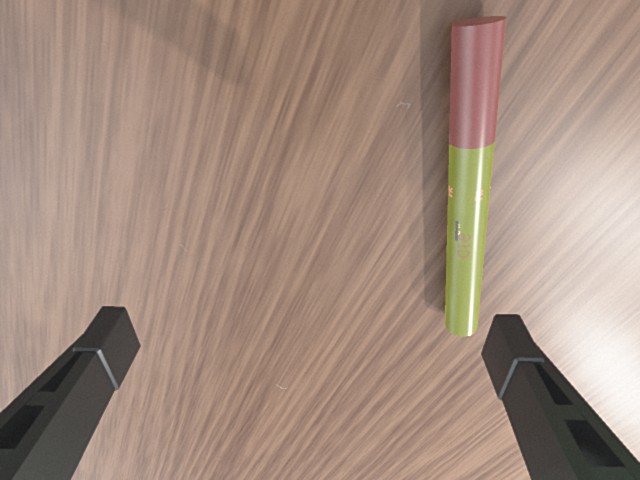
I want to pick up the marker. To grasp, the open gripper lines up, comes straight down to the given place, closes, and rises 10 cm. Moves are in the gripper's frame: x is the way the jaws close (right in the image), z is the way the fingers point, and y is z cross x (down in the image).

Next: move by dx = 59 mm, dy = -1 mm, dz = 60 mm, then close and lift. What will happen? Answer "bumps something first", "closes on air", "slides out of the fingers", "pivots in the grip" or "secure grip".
closes on air

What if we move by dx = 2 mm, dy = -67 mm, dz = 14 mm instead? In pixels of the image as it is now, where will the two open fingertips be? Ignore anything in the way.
(83, 37) and (556, 38)

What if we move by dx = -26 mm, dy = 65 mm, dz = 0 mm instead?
(112, 450) and (368, 457)

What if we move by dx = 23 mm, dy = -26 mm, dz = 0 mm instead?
(204, 249) and (620, 255)

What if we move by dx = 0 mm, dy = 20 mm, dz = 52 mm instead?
(201, 264) and (433, 268)

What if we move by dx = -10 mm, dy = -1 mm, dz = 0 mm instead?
(97, 324) and (448, 331)

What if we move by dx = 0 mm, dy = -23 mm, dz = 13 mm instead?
(130, 229) and (492, 234)

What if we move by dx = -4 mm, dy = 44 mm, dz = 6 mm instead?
(164, 401) and (437, 408)

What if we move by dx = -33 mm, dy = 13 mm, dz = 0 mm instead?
(34, 356) and (357, 364)
